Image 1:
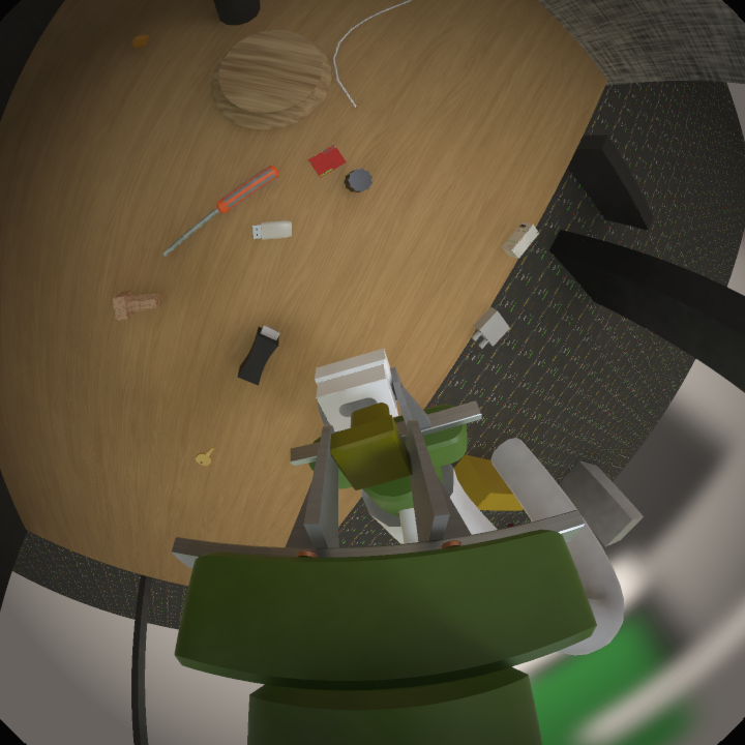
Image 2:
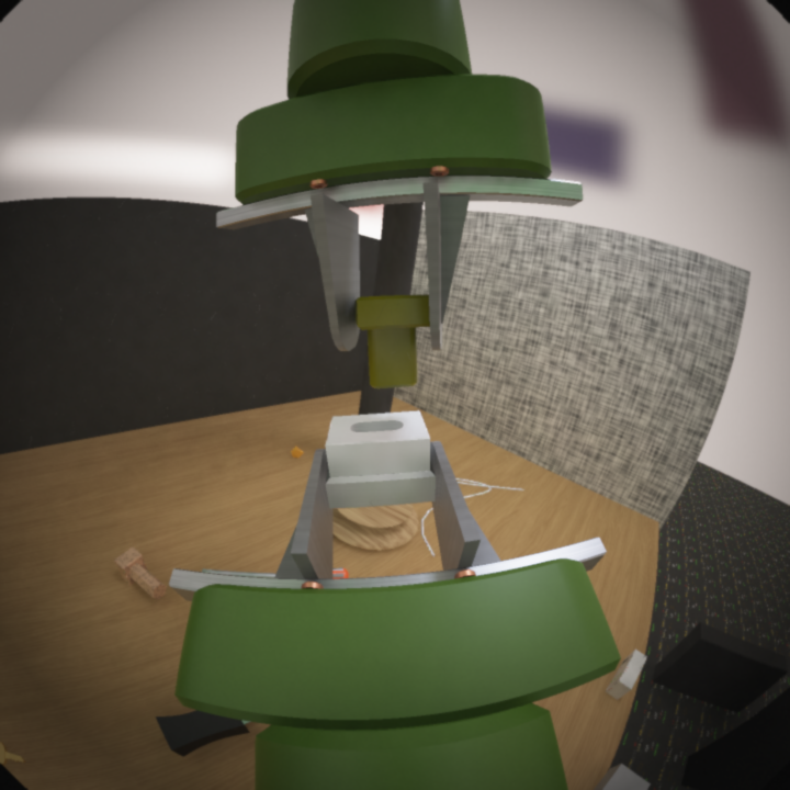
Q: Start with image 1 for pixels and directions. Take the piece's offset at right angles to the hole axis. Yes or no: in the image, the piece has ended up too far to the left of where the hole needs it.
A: No
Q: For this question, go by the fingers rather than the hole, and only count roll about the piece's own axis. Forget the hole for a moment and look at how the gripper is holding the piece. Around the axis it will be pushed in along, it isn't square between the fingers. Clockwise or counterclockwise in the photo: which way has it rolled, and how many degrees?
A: counterclockwise, 18 degrees
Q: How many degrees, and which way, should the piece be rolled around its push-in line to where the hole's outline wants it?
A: 4° clockwise.
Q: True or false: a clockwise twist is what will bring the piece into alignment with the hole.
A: True
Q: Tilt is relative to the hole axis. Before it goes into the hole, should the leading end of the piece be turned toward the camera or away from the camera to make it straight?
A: toward
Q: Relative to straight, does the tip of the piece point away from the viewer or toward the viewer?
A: away
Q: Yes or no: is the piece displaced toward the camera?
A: Yes
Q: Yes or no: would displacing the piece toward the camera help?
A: No
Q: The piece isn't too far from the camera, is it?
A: No, it isn't.
